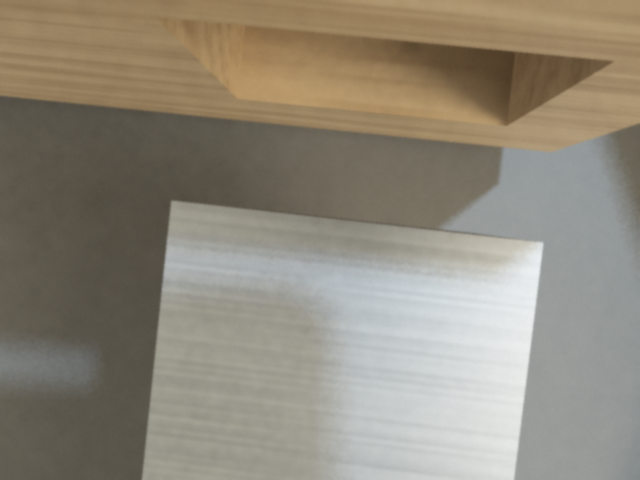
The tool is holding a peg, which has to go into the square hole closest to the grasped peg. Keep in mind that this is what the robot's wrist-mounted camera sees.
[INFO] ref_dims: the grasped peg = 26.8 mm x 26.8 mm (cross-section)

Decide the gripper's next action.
It's lined up and straight, so guide it straight in.
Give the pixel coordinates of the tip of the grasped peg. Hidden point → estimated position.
[354, 220]
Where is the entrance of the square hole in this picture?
[374, 85]
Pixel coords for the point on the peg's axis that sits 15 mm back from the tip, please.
[336, 380]
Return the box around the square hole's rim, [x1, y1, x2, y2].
[155, 17, 615, 126]
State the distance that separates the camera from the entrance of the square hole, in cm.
6.0 cm
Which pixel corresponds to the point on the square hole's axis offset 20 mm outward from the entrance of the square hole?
[350, 305]
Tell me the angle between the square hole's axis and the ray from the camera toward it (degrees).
79 degrees
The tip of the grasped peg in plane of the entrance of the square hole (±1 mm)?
no
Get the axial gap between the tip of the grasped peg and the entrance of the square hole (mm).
12.3 mm
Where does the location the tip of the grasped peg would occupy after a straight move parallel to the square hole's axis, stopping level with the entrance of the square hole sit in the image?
[369, 87]
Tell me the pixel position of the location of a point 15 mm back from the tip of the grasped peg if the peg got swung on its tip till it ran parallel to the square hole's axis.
[337, 380]
